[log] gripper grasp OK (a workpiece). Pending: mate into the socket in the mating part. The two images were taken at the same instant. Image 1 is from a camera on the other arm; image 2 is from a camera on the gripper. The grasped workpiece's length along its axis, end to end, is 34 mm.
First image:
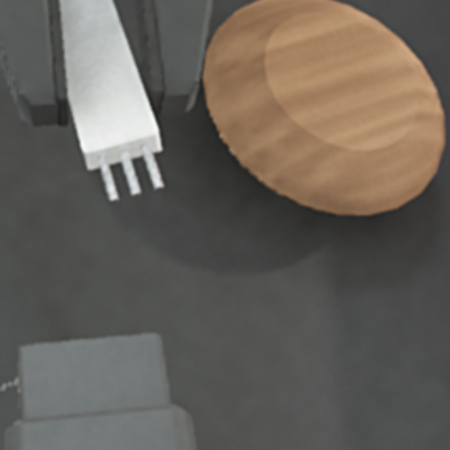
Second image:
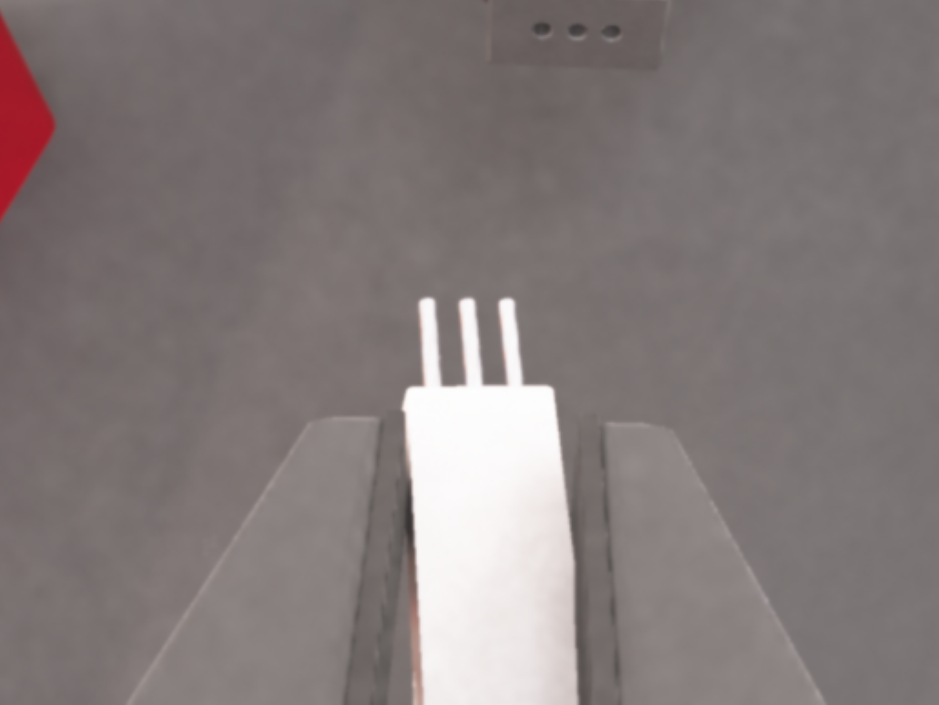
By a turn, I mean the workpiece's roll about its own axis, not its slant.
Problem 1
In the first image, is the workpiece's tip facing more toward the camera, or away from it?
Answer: toward
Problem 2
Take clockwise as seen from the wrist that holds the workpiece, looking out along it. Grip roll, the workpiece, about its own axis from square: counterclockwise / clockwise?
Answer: clockwise
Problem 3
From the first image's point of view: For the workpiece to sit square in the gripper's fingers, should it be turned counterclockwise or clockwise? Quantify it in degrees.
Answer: 9° clockwise
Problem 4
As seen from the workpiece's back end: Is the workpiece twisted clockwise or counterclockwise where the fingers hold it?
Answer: clockwise
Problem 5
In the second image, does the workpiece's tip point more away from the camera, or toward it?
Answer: away
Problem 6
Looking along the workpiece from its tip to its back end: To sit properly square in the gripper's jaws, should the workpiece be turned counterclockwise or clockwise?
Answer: clockwise
